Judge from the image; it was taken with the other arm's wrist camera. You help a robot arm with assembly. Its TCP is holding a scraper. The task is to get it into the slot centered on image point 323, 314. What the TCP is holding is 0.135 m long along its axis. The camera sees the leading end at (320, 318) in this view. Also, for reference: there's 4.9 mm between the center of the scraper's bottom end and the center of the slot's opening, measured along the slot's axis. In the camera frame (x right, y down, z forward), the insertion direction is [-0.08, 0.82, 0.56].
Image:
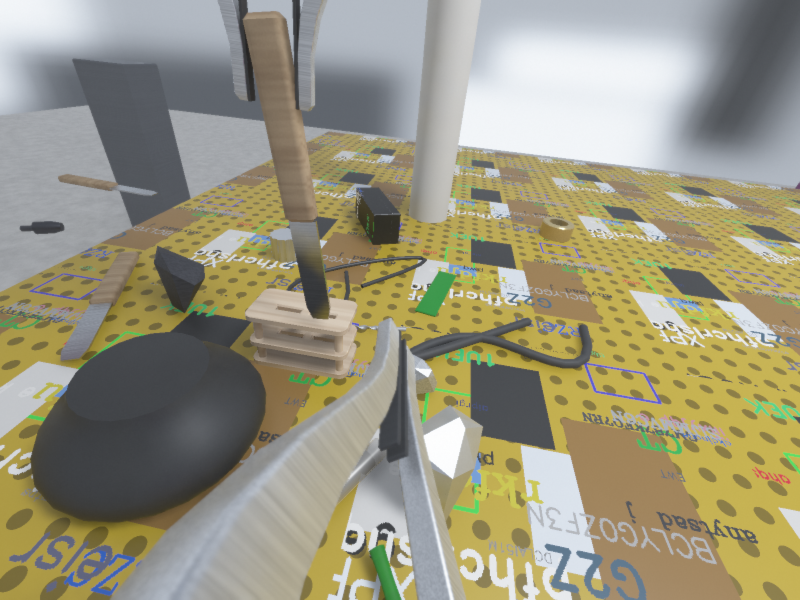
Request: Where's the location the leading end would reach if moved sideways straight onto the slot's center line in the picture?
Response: (322, 307)
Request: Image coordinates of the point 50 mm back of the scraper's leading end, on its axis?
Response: (305, 236)
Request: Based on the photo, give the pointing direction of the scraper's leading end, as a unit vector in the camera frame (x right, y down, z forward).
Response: [0.03, 0.83, 0.56]
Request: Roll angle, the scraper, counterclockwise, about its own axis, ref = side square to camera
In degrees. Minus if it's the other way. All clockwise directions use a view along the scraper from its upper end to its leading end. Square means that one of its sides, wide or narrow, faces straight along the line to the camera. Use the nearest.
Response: -26
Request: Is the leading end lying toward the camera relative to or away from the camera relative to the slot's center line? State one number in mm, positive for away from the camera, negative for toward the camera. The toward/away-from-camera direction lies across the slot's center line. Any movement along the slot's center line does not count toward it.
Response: -10.5
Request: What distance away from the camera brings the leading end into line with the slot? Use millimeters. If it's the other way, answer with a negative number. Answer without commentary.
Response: 10.5
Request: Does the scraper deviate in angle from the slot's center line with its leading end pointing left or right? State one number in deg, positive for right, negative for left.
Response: 6
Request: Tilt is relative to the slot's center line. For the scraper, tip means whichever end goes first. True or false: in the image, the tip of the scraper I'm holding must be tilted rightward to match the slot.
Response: False
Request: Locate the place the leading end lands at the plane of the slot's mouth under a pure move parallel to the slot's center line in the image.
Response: (321, 325)
